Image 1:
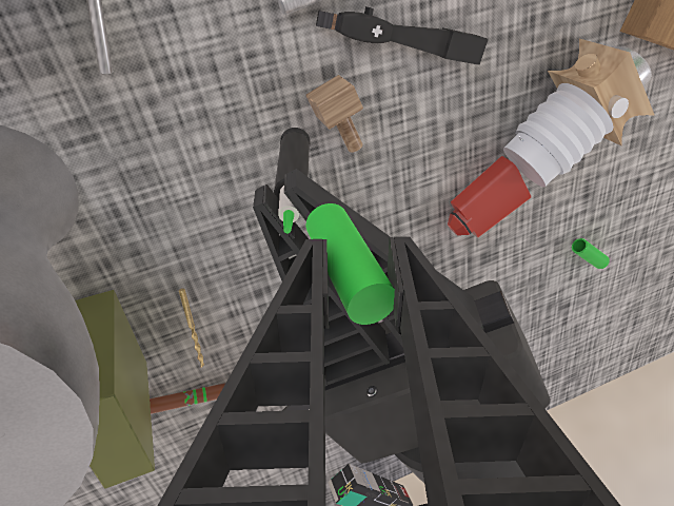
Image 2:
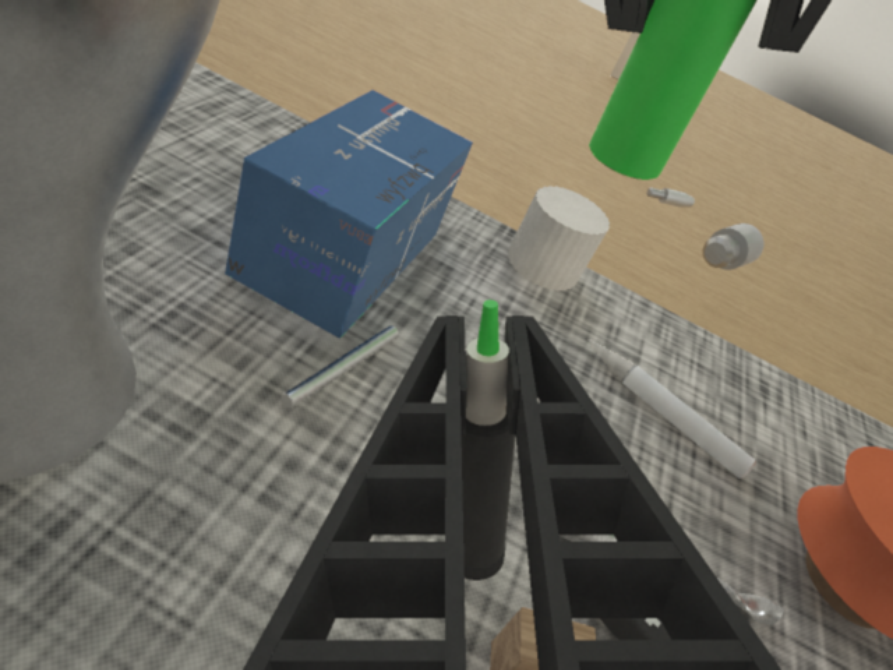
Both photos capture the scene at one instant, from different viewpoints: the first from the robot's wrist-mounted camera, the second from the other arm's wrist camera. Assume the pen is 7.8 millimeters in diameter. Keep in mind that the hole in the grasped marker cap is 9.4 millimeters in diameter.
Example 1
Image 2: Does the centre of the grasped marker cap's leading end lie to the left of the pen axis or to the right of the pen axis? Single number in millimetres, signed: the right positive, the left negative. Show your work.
Leading end at (624, 159), pen at (490, 303)
Gap along the axis ≈ 20.7 mm
Pushed straight on, it lands at (604, 275)
Its miss has a component of 109.4 px to the right
Scale that way ≈ 6.09 px/mm
Offset = 109.4 / 6.09 = 18.0 mm
Answer: +18.0
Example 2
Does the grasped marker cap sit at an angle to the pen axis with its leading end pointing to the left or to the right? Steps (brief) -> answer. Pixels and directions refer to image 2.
Leading end at (624, 159)
20 mm back along its center line: (690, 29)
If it were straight, that would be at (648, 18)
The difference has a component of 42.6 px to the right
At about 7.6 px/mm, that's 42.6 / 7.6 = 5.6 mm
Its back end leans asin(5.6 / 20) = 16° that way, so its leading end points to the left
Answer: Left
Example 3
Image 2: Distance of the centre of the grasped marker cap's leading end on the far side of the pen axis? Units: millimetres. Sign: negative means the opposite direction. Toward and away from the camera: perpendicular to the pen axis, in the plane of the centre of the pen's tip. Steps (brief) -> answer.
Image 2: leading end at (624, 159), pen at (490, 303)
Image 1: leading end at (326, 221), pen at (287, 230)
Let g be the gap along the axis, d the offset away from image 2's camera, and s the offset to the right in image 2
s ≈ 18.0 mm
In image 2 it looks 23.3 mm out along the axis: 0.84 g + 0.54 d - 0.05 s = 23.3
In image 1 it looks -3.4 mm out along the axis: 0.59 g - 0.72 d - 0.36 s = -3.4
Solving: g = 20.7 mm, d = 12.7 mm
Answer: +12.7
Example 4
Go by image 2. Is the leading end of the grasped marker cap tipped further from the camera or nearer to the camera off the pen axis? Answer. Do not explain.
Further
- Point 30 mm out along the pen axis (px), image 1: (281, 293)
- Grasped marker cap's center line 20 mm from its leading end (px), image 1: (350, 264)
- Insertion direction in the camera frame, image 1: [-0.03, -0.62, 0.79]
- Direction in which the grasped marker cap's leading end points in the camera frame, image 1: [-0.31, -0.56, 0.77]
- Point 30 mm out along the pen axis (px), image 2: (501, 116)
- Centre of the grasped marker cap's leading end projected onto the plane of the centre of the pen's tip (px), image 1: (325, 182)
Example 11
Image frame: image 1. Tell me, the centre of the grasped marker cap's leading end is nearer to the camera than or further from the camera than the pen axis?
Nearer
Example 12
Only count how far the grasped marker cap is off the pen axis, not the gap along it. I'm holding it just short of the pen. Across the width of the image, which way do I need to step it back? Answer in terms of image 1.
To the left.
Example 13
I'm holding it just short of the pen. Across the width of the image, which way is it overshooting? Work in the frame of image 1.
To the right.
